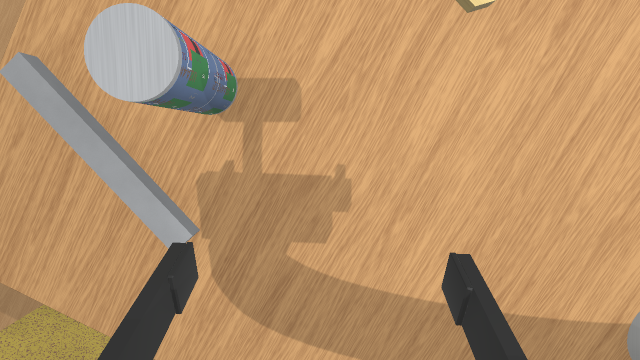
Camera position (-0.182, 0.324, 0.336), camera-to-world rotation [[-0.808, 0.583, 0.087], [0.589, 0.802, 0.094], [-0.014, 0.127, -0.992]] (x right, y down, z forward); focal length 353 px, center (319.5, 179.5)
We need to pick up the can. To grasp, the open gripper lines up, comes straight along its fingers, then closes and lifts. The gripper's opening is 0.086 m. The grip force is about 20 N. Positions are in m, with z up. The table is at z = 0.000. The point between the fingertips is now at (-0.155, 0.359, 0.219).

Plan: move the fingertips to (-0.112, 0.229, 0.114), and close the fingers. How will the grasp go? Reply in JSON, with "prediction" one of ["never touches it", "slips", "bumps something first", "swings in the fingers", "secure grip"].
{"prediction": "secure grip"}

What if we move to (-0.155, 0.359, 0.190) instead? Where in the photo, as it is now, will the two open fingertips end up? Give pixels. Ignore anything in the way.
(220, 236) and (422, 244)

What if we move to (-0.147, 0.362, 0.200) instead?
(203, 258) and (417, 267)

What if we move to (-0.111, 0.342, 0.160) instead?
(150, 240) and (316, 247)

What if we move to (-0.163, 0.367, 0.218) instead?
(228, 261) and (476, 271)

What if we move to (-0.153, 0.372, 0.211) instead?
(223, 281) and (454, 290)

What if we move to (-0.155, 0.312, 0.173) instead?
(168, 143) and (353, 150)

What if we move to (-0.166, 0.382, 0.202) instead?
(268, 271) and (486, 280)

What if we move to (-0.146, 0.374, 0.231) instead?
(188, 324) and (459, 336)
